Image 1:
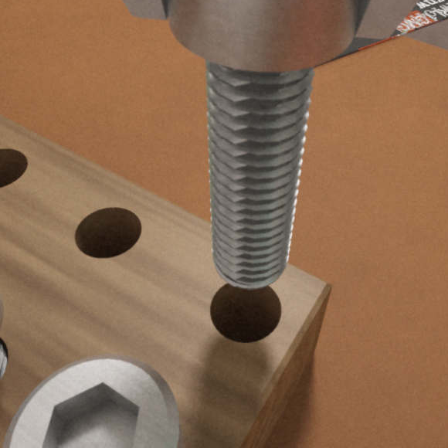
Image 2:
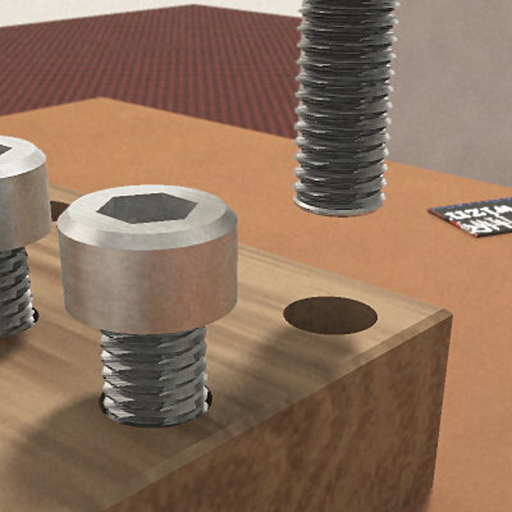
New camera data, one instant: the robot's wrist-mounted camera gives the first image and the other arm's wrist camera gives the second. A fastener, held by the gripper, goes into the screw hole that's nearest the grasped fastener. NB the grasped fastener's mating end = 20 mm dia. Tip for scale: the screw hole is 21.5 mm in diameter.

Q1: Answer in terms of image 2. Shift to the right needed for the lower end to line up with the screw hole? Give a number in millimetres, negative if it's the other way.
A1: 0

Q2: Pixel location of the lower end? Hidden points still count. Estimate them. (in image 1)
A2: (250, 258)

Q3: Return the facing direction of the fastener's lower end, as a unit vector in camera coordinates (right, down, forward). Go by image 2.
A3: [-0.01, 0.88, 0.47]

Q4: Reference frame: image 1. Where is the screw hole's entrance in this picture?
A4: (245, 308)

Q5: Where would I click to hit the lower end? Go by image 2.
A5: (338, 203)

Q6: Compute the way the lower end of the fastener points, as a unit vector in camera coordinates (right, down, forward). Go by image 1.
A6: [-0.07, 0.71, 0.70]

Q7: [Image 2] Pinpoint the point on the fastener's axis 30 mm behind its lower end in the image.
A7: (345, 57)

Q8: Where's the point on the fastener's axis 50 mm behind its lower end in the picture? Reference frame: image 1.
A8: (258, 109)

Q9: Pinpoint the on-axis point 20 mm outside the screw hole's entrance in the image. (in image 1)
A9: (247, 271)

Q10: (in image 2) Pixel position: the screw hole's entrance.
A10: (330, 314)

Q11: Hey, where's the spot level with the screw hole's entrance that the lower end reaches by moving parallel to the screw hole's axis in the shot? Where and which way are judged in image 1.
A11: (247, 309)

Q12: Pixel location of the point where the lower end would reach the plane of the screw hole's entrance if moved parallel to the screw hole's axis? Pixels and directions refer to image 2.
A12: (332, 315)

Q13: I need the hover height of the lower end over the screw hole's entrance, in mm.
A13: 26 mm
